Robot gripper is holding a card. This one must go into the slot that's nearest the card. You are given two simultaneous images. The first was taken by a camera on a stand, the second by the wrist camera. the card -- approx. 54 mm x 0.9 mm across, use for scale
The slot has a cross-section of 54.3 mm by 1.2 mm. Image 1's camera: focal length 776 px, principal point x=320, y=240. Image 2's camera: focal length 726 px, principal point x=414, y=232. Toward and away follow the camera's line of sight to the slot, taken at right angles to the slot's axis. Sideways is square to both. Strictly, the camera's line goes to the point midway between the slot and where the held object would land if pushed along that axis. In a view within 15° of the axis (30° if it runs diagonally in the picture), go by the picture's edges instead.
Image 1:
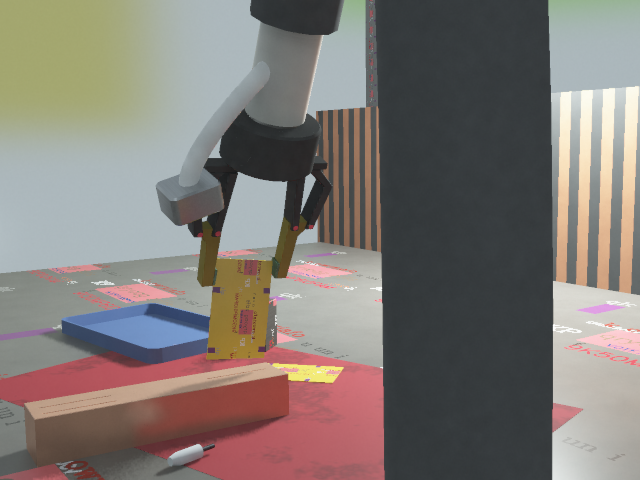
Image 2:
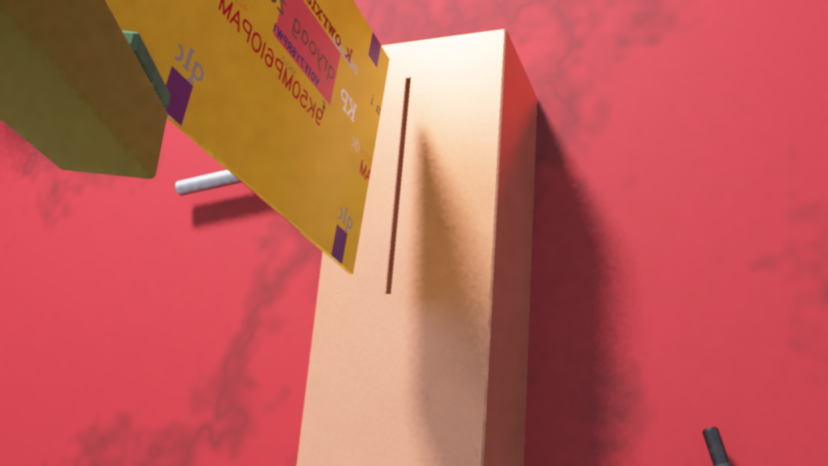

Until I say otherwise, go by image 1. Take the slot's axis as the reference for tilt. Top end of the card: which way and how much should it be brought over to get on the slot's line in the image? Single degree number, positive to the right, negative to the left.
-6.3°

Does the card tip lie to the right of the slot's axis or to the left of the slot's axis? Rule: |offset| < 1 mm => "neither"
neither

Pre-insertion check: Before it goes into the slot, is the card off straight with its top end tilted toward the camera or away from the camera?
Its top end is tilted 3.4° away from the camera.

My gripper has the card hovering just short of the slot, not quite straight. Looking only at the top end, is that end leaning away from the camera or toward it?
Away from the camera.

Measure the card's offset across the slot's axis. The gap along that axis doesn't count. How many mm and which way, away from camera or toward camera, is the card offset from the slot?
1 mm away from the camera.

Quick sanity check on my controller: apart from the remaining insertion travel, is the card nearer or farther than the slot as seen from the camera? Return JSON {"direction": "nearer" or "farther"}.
{"direction": "farther"}

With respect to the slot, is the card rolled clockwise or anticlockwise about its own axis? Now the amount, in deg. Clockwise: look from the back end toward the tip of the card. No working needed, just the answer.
0.0°
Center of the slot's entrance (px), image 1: x=236, y=373
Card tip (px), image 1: x=235, y=358
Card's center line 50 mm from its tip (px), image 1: x=240, y=301
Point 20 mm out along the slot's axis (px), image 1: x=236, y=351
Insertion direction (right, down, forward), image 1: [0.01, 0.99, 0.12]
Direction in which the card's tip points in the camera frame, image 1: [-0.09, 0.99, 0.05]
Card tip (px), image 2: x=371, y=160
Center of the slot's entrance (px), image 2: x=398, y=181
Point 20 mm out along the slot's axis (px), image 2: x=362, y=147
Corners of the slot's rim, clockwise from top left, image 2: x=405, y=82, x=410, y=81, x=390, y=289, x=385, y=289
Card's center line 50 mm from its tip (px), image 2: x=247, y=6
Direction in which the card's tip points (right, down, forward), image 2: [0.35, 0.41, 0.84]
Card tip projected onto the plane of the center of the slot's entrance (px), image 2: x=393, y=181
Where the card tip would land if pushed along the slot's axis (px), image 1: x=236, y=373

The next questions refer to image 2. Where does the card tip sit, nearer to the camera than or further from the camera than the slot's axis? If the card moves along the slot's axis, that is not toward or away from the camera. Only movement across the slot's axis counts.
Further
